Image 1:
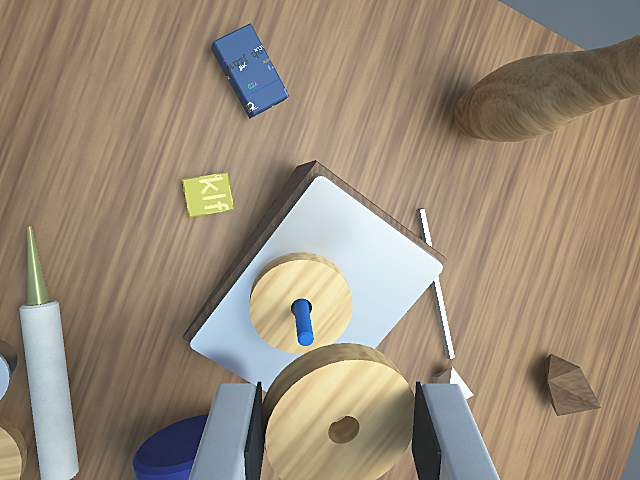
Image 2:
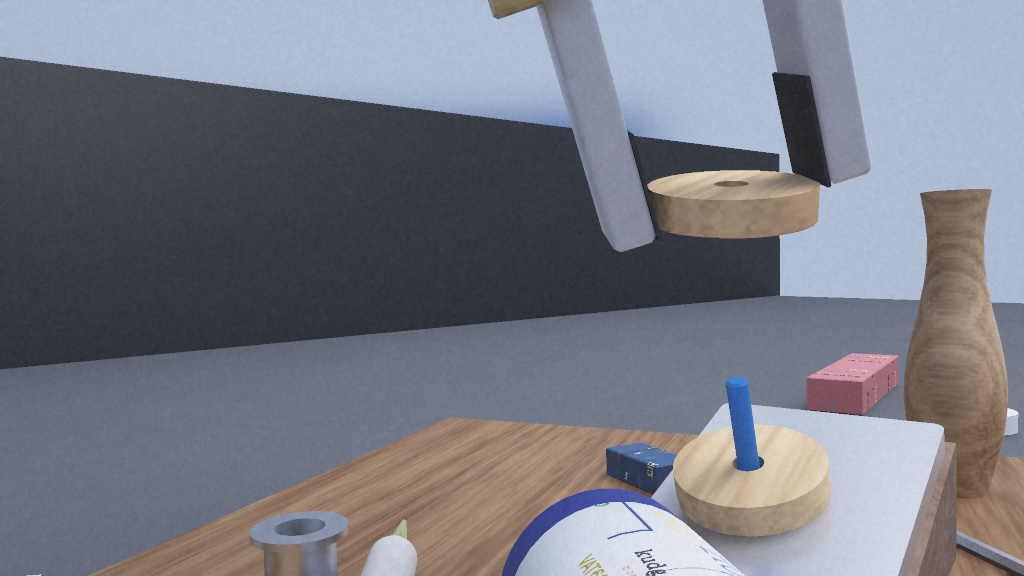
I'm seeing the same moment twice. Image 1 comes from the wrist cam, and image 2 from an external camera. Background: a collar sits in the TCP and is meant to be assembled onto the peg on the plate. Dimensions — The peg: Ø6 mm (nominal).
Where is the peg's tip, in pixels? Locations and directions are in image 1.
(305, 340)
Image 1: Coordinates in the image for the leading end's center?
(334, 409)
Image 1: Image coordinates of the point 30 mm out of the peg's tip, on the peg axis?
(312, 387)
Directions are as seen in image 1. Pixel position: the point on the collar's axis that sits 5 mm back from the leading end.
(339, 420)
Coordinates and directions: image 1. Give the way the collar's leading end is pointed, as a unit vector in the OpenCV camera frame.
[-0.25, -0.31, 0.92]
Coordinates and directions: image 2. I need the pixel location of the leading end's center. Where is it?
(730, 219)
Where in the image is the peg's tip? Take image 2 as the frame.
(736, 380)
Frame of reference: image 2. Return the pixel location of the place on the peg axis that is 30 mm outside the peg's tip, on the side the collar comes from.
(721, 278)
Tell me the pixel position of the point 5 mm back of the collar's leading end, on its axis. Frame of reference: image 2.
(730, 200)
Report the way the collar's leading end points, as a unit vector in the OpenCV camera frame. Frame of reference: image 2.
[0.06, 0.95, 0.29]
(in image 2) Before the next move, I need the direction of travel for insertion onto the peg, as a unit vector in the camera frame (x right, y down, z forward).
[0.21, 0.93, 0.30]
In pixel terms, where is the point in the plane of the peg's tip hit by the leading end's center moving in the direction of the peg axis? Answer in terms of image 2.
(751, 372)
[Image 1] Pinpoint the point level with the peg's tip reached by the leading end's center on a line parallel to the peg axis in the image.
(319, 332)
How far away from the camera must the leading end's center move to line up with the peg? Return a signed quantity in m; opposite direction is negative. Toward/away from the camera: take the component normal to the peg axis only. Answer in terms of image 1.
+0.0019
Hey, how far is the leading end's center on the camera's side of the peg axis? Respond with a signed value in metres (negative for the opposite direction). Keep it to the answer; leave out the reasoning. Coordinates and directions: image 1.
+0.0019
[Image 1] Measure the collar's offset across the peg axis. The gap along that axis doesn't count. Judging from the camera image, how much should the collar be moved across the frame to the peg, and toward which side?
5.4 mm toward the left
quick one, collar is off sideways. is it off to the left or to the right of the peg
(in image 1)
to the right
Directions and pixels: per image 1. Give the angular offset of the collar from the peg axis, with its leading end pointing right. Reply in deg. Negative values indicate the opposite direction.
-9
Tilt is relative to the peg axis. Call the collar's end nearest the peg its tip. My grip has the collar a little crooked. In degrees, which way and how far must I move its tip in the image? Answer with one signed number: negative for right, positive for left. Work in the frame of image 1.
-9°
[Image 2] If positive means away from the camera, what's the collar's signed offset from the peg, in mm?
+3.8 mm
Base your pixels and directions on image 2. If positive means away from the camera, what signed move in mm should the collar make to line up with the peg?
-3.8 mm
